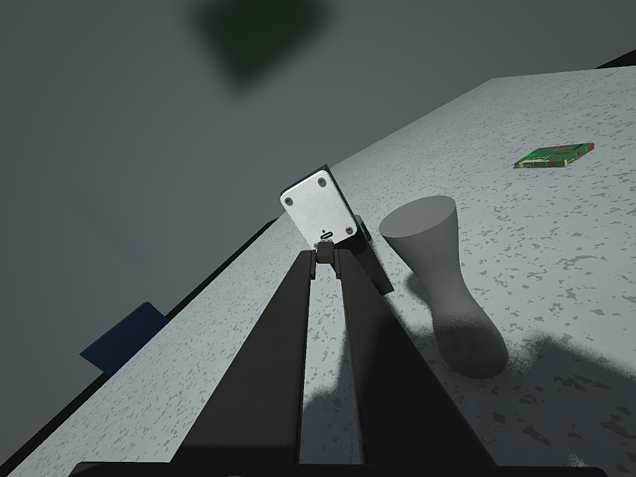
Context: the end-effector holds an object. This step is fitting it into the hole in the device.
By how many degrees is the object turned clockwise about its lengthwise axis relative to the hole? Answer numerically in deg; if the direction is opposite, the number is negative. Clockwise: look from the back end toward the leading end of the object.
29

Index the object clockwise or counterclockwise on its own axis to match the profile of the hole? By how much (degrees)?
counterclockwise, 29 deg

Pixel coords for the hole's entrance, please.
(326, 235)

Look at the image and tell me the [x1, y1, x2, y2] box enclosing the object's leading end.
[320, 238, 332, 242]

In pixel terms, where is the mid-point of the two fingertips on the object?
(325, 252)

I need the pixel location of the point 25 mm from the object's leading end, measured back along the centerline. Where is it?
(325, 258)

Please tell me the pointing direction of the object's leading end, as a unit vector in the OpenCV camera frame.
[0.07, -0.42, 0.91]

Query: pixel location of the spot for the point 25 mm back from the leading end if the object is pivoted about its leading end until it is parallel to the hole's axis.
(324, 258)

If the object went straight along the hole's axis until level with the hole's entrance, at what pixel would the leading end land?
(326, 236)
